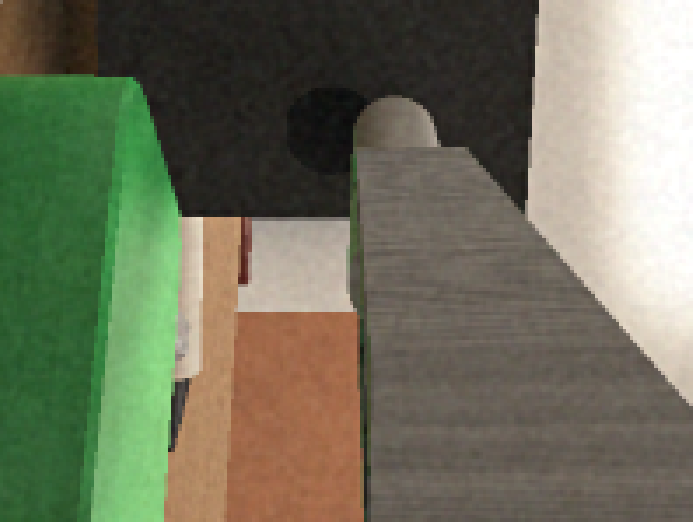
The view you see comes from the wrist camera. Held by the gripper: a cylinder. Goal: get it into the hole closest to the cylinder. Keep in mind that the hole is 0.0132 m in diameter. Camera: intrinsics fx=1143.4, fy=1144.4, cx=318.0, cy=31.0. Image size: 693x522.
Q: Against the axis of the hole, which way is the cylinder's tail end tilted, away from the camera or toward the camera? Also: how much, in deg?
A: Can't tell exactly from this view: probably between 18° toward and 10° away. A closer look or another angle would help.
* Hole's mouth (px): (331, 130)
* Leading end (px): (394, 136)
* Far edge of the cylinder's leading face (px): (399, 176)
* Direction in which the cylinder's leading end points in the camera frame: [0.04, -0.17, 0.99]
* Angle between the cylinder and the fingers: 4°
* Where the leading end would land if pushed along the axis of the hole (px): (392, 125)
